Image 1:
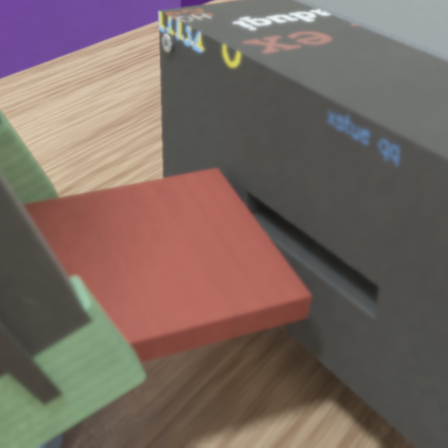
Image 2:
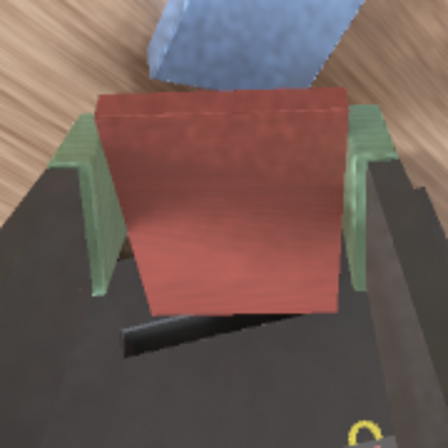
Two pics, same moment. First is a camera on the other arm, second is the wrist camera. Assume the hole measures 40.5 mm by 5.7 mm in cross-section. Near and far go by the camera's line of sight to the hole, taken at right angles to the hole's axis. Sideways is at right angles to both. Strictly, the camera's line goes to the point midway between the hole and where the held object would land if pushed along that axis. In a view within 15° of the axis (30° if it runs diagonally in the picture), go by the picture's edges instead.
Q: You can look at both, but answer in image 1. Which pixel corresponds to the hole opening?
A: (304, 248)
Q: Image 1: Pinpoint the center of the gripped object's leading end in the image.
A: (259, 236)
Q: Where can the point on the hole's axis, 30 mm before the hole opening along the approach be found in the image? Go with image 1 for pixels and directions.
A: (155, 294)
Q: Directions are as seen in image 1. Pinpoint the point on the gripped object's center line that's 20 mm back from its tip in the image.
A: (158, 259)
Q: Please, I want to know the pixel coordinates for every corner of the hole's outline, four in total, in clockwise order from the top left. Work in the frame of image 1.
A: (245, 191), (376, 287), (373, 316), (244, 216)
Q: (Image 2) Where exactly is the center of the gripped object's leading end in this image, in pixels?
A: (244, 303)
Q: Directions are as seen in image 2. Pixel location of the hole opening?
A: (212, 322)
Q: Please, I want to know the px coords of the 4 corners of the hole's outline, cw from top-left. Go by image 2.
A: (122, 331), (297, 288), (303, 312), (123, 356)
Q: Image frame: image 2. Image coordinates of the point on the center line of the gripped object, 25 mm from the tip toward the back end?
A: (236, 240)
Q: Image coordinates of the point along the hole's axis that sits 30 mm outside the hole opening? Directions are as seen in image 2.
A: (181, 253)
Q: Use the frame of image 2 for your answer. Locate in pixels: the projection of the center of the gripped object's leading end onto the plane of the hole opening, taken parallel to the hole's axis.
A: (247, 312)
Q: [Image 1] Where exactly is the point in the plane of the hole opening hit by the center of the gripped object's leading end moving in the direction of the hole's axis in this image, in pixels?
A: (279, 231)
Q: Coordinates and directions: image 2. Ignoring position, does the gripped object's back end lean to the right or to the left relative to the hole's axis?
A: Right
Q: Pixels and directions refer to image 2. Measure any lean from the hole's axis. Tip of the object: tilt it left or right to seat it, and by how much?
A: Right by 6°
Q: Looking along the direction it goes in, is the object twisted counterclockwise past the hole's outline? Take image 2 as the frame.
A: No.
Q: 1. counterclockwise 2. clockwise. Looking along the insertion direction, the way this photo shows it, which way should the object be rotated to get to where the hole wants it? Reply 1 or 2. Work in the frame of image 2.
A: 1
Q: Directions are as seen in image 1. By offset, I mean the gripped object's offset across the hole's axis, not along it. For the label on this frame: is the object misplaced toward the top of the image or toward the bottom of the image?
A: Top
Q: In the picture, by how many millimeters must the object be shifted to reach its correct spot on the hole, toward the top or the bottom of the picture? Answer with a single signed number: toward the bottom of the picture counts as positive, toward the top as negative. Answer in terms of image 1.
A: +4 mm
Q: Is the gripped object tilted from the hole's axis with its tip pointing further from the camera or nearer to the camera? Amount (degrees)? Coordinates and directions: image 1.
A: 5 degrees nearer
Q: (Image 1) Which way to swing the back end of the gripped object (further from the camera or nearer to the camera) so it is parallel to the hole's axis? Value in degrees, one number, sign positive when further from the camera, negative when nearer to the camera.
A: -5
